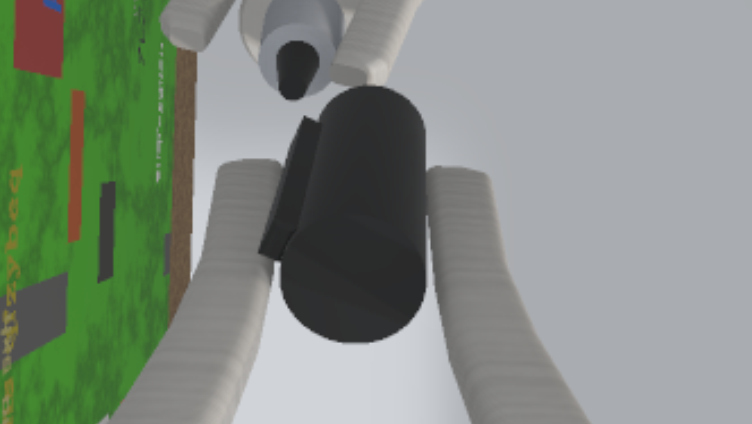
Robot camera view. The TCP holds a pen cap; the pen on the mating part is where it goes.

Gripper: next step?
Tilt the pen cap's rear end 2.3° right and 4.9° away from the camera, pivoting on its leading end. Move the pen cap 10.6 mm left and 5.3 mm toward the camera. Then guide it straight on.
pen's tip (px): (292, 88)
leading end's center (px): (370, 137)
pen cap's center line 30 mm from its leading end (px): (357, 243)
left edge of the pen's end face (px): (278, 86)
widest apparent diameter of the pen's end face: 28 px
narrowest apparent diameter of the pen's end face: 25 px
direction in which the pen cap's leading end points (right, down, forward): [0.09, -0.39, 0.92]
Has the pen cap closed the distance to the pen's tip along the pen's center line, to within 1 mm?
yes
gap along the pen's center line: 0.8 mm
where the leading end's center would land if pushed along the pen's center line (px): (370, 134)
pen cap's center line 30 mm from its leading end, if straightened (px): (365, 266)
